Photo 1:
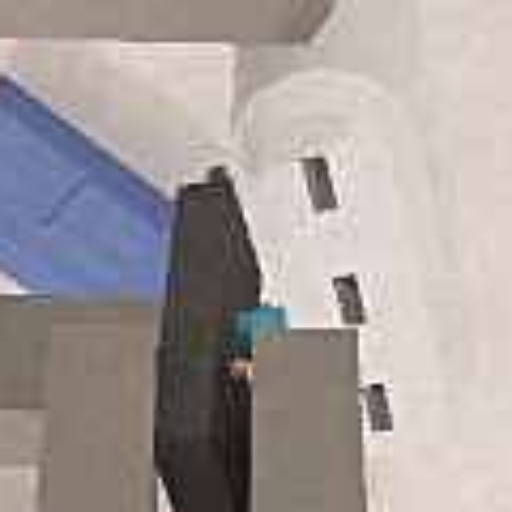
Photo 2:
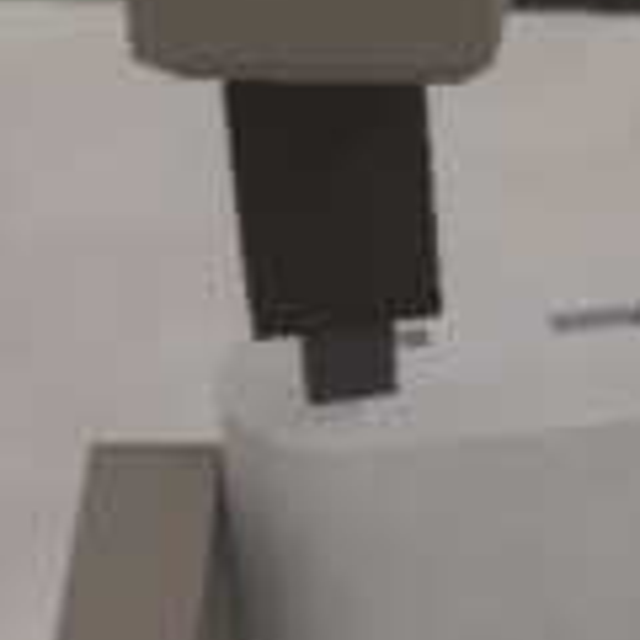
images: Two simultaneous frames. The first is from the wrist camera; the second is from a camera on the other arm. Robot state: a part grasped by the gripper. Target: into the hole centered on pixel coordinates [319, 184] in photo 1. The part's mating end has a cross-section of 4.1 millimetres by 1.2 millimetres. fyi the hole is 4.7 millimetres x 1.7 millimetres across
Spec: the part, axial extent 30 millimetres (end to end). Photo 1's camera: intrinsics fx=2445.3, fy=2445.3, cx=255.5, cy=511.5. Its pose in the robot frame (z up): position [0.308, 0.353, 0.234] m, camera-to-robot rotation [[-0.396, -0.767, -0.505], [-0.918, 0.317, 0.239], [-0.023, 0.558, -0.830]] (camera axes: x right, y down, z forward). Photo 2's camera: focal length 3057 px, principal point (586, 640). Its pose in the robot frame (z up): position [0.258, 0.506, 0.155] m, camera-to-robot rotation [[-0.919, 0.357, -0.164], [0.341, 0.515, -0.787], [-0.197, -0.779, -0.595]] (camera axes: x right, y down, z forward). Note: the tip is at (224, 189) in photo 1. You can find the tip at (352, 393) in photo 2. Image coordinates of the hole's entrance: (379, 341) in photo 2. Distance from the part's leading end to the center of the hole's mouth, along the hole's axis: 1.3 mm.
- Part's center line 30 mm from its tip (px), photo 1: (197, 490)
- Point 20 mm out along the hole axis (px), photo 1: (318, 376)
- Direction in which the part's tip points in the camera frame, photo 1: [0.04, -0.69, 0.72]
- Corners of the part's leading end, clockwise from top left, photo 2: (305, 392), (395, 380), (399, 394), (308, 407)
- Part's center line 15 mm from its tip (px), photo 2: (324, 100)
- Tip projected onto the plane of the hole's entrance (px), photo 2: (354, 418)
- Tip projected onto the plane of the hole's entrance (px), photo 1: (224, 177)
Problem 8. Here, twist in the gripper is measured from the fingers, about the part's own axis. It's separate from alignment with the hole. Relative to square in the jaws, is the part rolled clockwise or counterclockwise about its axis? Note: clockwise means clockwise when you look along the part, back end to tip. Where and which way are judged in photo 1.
Counterclockwise
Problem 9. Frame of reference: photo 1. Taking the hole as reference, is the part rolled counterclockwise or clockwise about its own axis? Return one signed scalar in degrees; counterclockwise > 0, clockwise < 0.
+1.6
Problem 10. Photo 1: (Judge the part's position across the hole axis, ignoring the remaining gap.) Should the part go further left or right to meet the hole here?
right
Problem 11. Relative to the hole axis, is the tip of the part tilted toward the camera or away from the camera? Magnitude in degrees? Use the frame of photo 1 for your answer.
Away, 0.7°
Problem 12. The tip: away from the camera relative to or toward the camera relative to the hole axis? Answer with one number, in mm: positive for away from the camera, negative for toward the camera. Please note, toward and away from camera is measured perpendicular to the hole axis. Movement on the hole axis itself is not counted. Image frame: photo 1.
0
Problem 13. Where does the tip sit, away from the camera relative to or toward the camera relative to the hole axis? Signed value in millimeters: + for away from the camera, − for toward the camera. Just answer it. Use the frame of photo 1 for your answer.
0
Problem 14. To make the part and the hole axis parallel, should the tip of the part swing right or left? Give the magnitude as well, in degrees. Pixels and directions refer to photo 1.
Left, 1.2°
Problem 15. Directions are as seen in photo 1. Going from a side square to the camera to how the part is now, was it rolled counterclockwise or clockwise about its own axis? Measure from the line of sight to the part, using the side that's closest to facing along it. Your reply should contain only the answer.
Counterclockwise
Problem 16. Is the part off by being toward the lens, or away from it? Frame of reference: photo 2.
Toward the lens, 6 mm.
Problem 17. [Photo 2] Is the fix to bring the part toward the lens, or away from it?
Away from the lens, 6 mm.
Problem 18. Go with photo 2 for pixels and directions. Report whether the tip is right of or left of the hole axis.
Left
